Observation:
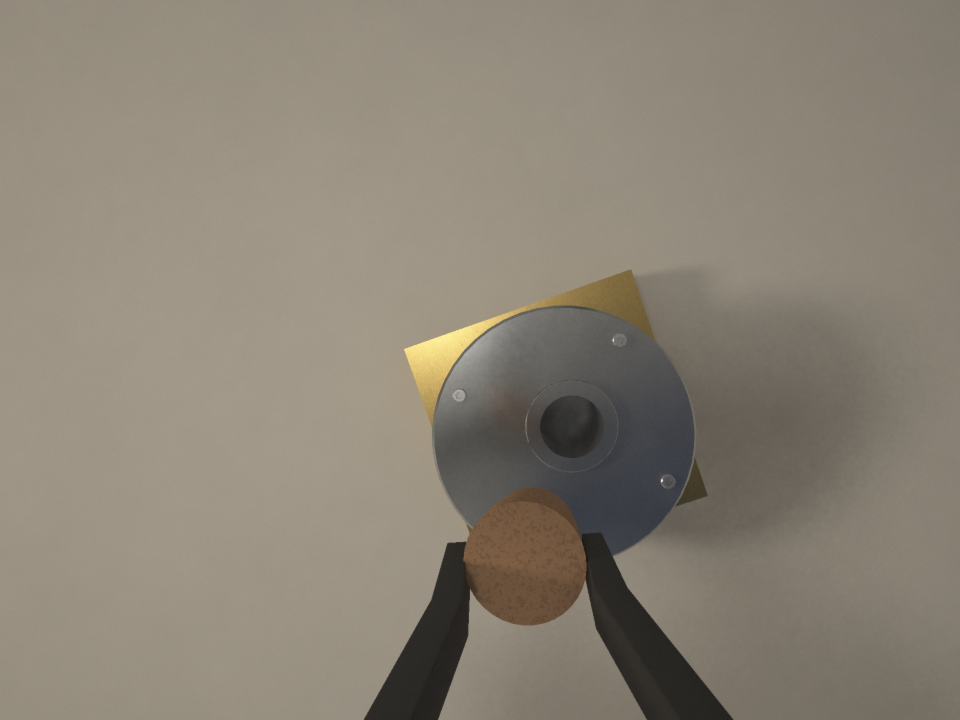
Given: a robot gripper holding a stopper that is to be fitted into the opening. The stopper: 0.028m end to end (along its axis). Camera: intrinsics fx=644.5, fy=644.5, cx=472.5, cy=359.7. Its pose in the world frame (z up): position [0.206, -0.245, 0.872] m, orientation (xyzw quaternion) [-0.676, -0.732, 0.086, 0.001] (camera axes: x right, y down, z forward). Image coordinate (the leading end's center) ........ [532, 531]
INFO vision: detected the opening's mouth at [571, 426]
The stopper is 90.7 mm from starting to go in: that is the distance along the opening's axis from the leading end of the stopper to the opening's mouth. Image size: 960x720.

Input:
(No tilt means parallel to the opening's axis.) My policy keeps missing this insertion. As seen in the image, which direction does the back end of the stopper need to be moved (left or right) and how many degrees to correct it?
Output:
Right, 6 degrees
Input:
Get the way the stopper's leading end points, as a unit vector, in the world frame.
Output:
[-0.10, 0.03, -0.99]
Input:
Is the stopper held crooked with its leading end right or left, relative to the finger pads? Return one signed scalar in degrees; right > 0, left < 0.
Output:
6
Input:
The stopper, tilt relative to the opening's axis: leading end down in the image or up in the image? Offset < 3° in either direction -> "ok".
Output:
Down
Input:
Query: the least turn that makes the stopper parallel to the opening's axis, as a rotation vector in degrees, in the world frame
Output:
[-6, 5, 1]
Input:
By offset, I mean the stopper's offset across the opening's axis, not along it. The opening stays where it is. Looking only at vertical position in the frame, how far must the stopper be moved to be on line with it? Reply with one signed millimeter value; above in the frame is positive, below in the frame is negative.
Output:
+10.8 mm
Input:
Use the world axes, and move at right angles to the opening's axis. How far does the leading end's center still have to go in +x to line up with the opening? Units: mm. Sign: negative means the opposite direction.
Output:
-12.0
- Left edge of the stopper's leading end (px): [489, 529]
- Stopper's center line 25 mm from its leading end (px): [525, 559]
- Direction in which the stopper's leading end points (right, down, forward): [0.15, 0.03, 0.99]
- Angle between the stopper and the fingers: 22°
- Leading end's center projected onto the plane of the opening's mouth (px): [522, 454]
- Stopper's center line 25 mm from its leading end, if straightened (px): [537, 570]
